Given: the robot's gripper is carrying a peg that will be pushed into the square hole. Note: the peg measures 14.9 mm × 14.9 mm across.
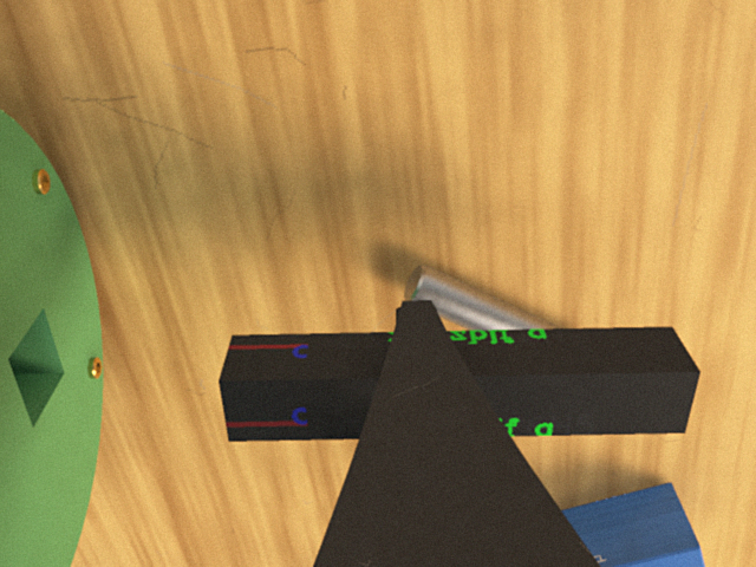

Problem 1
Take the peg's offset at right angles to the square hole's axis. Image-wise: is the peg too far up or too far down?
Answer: Too far down
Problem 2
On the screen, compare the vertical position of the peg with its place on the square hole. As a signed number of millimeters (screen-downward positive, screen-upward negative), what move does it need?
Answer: -5 mm
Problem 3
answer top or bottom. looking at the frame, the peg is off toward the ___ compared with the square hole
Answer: bottom
